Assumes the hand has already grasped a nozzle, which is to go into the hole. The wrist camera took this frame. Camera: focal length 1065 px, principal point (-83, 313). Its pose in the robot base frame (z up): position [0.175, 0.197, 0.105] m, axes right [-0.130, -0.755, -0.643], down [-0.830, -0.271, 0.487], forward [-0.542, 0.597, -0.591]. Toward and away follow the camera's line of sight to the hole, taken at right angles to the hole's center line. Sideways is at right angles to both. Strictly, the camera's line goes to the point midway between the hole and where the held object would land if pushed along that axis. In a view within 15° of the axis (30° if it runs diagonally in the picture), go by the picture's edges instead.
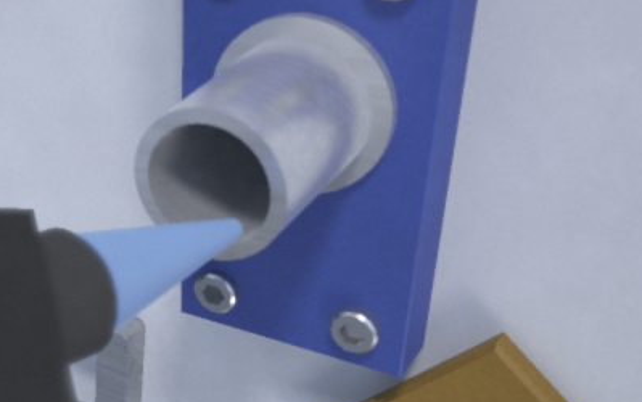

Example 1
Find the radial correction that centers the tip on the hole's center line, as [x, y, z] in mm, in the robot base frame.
[1.5, 4.8, 0.0]
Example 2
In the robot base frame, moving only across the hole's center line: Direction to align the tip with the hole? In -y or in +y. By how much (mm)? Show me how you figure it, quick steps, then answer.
Move down in the image ≈ -4.7 mm, along [-0.64, -0.77, 0.00]
Move away from the camera ≈ 1.9 mm, along [-0.77, 0.64, 0.00]
y: -4.7 × -0.77 + 1.9 × 0.64 = 4.8 mm
Answer: +y, 4.8 mm
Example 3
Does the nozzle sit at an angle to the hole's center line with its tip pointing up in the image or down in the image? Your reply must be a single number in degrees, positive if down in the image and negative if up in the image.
16
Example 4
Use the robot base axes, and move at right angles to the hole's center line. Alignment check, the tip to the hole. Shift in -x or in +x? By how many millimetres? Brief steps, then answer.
Move down in the image ≈ -4.7 mm, along [-0.64, -0.77, 0.00]
Move away from the camera ≈ 1.9 mm, along [-0.77, 0.64, 0.00]
x: -4.7 × -0.64 + 1.9 × -0.77 = 1.5 mm
Answer: +x, 1.5 mm
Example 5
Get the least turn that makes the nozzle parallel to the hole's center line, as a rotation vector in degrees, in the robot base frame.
[15, -6, 0]
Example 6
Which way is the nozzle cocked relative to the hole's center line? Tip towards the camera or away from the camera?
Towards
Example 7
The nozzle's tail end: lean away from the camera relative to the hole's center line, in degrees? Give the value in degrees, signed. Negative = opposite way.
5
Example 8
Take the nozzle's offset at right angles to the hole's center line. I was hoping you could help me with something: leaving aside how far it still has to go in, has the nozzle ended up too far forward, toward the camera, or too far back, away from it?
forward
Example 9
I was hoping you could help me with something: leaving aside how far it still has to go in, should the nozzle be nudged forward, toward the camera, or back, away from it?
back
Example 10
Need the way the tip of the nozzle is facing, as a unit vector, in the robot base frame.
[-0.11, -0.26, -0.96]
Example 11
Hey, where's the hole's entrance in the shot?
(206, 186)
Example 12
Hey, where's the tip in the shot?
(234, 228)
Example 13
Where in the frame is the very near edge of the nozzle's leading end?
(240, 223)
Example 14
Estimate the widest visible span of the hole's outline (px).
134 px
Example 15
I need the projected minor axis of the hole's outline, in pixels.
109 px
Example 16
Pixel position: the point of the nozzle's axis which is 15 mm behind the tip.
(114, 274)
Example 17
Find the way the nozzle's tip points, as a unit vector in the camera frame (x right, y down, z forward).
[0.83, -0.30, 0.47]
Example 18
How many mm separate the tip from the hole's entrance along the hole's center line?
3.9 mm
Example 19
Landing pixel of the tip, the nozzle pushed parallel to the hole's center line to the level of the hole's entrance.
(253, 210)
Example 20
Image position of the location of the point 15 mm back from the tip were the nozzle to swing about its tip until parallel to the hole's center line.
(151, 306)
